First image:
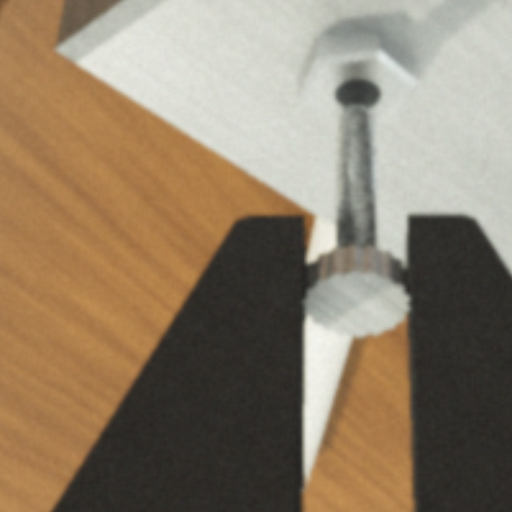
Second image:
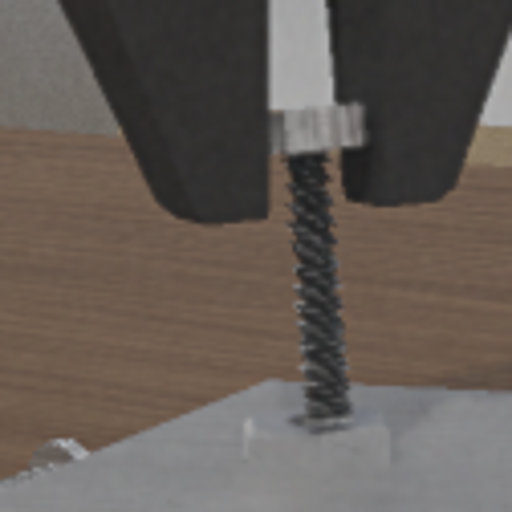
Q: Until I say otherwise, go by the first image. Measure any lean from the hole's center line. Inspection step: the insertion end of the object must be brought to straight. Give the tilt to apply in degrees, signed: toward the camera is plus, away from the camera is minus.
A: 7°
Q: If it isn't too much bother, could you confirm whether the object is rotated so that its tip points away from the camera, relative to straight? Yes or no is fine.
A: Yes
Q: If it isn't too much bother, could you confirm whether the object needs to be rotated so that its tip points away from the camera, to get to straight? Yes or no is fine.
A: No
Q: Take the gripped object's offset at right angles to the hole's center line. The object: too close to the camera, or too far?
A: Too far
